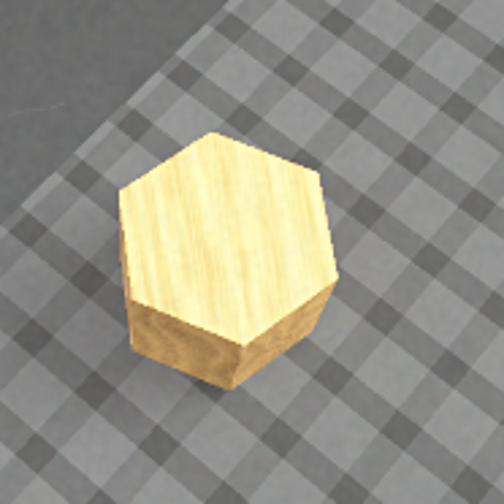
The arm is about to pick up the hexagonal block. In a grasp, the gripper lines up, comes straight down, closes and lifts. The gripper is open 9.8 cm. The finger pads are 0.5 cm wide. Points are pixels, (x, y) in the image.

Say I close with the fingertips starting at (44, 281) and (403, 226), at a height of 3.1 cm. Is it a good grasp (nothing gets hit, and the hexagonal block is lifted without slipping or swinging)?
Yes
